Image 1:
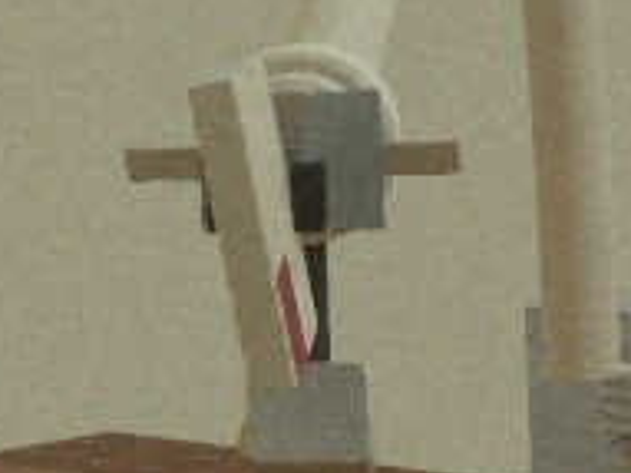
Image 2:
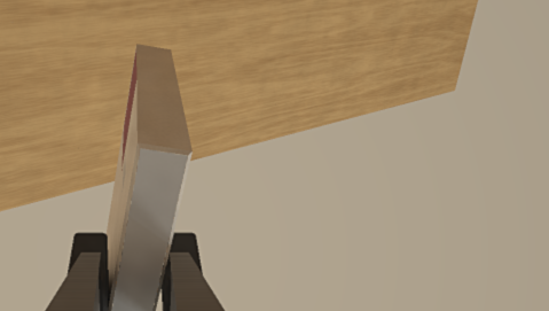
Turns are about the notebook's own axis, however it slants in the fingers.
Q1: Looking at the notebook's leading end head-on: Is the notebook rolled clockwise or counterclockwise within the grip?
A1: counterclockwise
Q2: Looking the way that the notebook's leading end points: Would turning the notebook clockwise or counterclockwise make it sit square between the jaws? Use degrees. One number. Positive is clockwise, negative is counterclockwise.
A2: -9
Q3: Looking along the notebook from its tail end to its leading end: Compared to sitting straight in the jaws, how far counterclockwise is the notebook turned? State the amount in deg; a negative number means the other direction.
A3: -9
